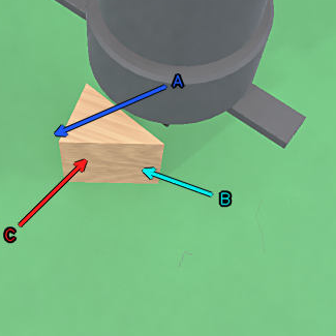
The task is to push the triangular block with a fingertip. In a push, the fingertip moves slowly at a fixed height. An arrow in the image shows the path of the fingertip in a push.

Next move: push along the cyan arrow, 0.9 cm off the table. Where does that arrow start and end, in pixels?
From (210, 194) to (144, 170)

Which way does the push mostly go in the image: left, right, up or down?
left

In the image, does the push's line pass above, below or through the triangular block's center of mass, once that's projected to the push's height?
Through it

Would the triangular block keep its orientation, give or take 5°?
Yes.
